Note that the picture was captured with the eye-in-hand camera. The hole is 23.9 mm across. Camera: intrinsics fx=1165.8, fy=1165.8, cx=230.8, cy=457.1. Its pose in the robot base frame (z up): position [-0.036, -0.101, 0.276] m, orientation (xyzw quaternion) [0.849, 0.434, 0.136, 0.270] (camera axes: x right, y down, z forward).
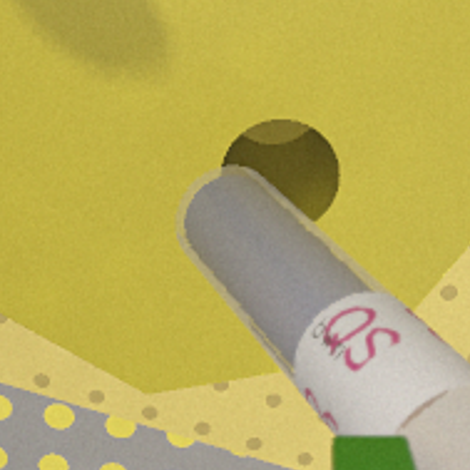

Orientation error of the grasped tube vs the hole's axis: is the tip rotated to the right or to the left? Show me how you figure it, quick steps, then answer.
Tip at (224, 216)
50 mm back along its center line: (336, 333)
If it were straight, that would be at (222, 350)
The difference has a component of 115.4 px to the right
At about 6.53 px/mm, that's 115.4 / 6.53 = 17.7 mm
Its tail end leans asin(17.7 / 50) = 21° that way, so its tip points to the left
=> left

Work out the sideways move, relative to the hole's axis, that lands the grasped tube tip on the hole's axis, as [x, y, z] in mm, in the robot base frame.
[5.9, 9.2, 0.0]

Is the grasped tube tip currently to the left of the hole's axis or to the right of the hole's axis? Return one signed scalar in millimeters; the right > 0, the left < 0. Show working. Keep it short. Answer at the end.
Tip at (224, 216), hole at (280, 178)
Gap along the axis ≈ 17.6 mm
Pushed straight in, it lands at (225, 180)
Its miss has a component of 54.7 px to the left
Scale that way ≈ 5.01 px/mm
Offset = 54.7 / 5.01 = 10.9 mm
=> -10.9

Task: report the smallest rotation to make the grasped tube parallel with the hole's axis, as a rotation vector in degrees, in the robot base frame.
[17, -11, 0]

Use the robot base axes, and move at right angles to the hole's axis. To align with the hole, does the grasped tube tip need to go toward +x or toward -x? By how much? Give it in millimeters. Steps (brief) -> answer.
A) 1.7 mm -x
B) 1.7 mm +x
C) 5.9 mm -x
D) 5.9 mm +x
Move to the right ≈ 10.9 mm, along [0.55, 0.83, 0.00]
Move further from the camera ≈ -0.1 mm, along [0.83, -0.55, 0.00]
x: 10.9 × 0.55 + -0.1 × 0.83 = 5.9 mm
=> D

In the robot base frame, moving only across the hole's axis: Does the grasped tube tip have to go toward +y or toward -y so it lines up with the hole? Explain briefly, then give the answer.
Move to the right ≈ 10.9 mm, along [0.55, 0.83, 0.00]
Move further from the camera ≈ -0.1 mm, along [0.83, -0.55, 0.00]
y: 10.9 × 0.83 + -0.1 × -0.55 = 9.1 mm
=> +y

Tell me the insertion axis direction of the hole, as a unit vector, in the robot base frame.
[0.00, 0.00, -1.00]

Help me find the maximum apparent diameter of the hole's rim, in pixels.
120 px

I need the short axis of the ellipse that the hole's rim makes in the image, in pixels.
113 px

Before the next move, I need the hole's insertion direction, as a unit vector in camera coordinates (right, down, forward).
[0.00, -0.58, 0.82]

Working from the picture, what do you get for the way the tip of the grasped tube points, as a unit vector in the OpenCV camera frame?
[-0.35, -0.52, 0.78]

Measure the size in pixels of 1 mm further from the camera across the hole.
4.8

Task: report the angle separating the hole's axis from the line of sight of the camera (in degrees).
22 deg

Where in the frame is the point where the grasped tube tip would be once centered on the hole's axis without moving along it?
(282, 213)
